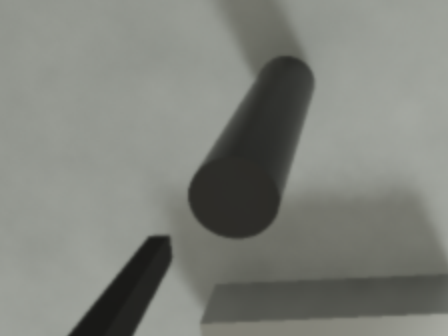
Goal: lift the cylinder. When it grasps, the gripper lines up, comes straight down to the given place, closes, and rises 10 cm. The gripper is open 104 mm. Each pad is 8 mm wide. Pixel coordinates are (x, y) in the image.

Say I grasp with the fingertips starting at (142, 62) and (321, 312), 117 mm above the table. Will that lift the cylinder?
No
